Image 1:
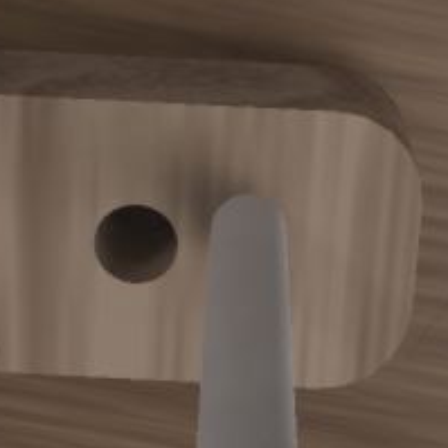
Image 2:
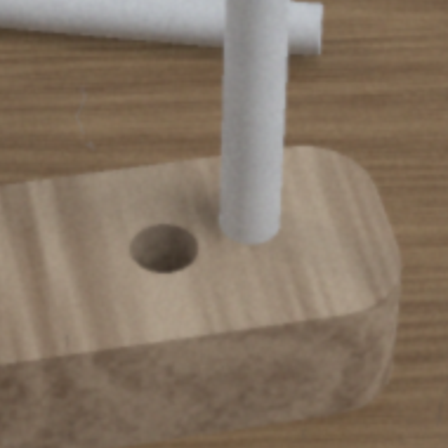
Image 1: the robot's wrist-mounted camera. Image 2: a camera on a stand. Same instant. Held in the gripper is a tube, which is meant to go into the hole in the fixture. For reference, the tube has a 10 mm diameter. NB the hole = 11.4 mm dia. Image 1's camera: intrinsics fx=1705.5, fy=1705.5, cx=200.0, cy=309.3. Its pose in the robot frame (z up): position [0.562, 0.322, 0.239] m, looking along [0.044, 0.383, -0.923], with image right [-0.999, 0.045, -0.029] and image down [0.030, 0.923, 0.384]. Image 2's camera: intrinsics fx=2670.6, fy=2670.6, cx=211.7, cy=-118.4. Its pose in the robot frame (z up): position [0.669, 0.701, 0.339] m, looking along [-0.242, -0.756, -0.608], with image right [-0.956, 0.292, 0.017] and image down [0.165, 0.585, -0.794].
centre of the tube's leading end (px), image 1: (248,229)
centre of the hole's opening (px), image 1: (135,244)
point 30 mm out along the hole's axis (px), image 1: (119,332)
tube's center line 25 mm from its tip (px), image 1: (248,299)
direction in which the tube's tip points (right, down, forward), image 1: [0.03, -0.38, 0.92]
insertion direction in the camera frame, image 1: [0.03, -0.38, 0.92]
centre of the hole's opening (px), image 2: (164,248)
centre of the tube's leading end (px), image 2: (249,222)
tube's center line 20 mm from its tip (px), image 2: (252,134)
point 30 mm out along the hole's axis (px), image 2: (165,113)
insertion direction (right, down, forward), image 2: [-0.02, 0.79, 0.61]
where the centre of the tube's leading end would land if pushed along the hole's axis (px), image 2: (249,223)
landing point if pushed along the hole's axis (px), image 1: (248,228)
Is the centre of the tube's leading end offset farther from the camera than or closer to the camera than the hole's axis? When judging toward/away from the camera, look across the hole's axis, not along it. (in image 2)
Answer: farther
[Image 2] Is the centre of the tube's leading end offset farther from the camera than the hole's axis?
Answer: yes
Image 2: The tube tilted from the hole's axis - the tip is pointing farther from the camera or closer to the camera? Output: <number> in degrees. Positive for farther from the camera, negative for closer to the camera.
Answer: 0.0
